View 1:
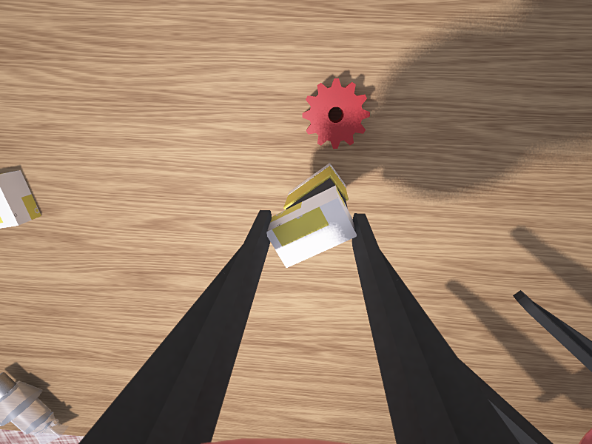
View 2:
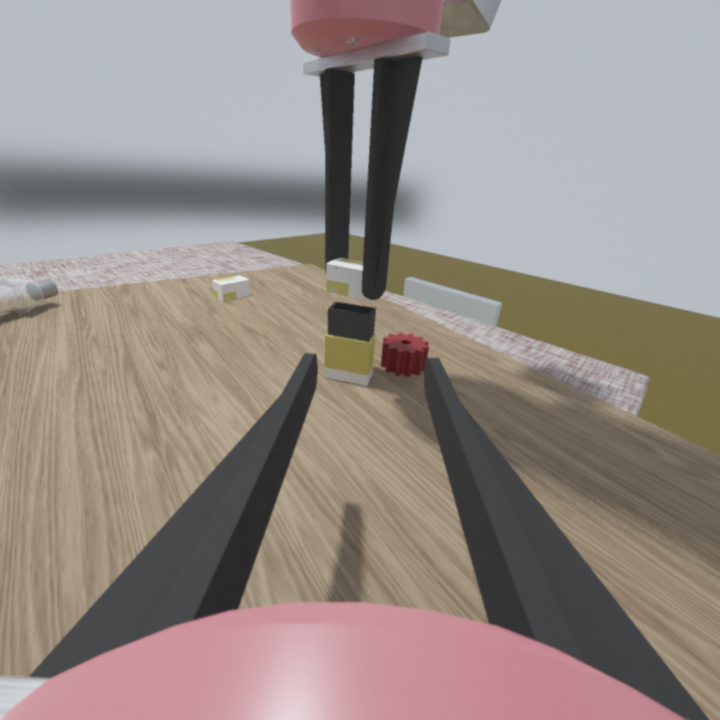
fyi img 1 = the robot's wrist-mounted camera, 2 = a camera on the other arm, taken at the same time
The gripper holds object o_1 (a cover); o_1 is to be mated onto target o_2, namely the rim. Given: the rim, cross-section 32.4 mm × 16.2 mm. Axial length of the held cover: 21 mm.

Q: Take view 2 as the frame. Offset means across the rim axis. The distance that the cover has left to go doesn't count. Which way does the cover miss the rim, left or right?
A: right
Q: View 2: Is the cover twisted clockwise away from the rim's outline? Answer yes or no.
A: Yes
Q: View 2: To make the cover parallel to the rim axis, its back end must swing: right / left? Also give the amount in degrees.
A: 0°
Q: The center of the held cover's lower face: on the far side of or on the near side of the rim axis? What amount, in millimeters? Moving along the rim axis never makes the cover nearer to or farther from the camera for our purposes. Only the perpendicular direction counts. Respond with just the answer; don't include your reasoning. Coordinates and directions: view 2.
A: 2.3 mm to the far side
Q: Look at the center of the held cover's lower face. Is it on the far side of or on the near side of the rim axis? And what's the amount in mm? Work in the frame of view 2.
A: 2.3 mm to the far side
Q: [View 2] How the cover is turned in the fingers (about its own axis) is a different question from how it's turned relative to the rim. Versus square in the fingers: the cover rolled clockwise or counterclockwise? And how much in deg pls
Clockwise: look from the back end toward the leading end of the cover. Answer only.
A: 29° counterclockwise
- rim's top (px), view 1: (314, 215)
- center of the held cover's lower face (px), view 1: (311, 218)
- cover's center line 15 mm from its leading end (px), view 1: (311, 229)
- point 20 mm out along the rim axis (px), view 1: (313, 229)
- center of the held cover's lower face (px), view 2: (354, 292)
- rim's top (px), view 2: (352, 308)
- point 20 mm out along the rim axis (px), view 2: (353, 281)
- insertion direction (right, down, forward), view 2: [-0.06, 0.88, 0.48]
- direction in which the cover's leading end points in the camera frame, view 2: [-0.06, 0.87, 0.50]
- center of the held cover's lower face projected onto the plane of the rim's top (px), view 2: (354, 307)
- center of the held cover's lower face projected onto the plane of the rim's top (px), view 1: (312, 211)
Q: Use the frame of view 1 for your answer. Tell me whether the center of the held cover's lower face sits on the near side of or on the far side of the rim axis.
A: near side
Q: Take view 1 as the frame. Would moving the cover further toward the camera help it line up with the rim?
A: No
